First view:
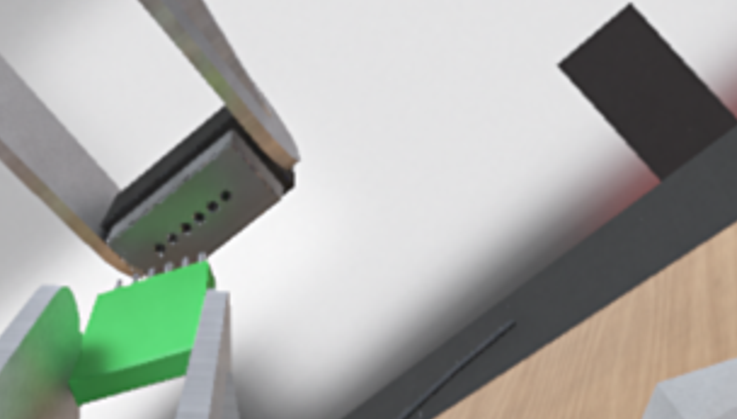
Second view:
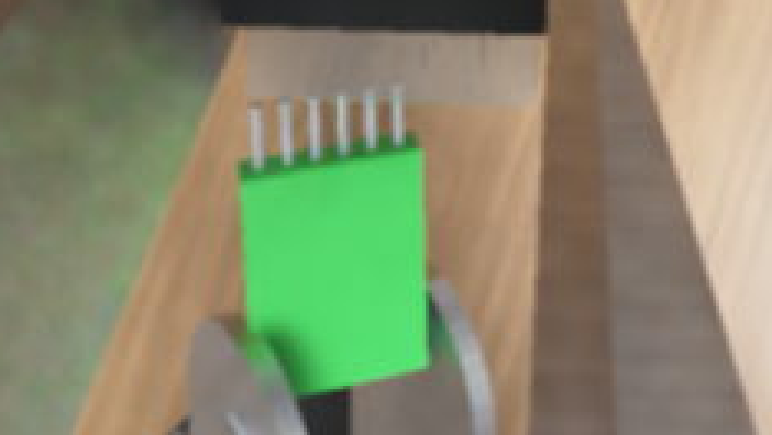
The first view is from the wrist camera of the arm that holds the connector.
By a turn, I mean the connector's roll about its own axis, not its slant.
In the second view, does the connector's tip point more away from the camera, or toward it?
Toward
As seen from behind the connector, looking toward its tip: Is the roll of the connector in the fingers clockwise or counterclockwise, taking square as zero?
Counterclockwise
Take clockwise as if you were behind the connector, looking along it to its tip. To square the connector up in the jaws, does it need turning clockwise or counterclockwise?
Clockwise
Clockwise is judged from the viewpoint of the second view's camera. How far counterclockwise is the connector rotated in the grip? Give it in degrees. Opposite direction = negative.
-19
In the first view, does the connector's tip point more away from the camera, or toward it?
Away
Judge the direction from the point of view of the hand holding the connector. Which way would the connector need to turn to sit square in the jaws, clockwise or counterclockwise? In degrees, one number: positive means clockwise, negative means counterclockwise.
19
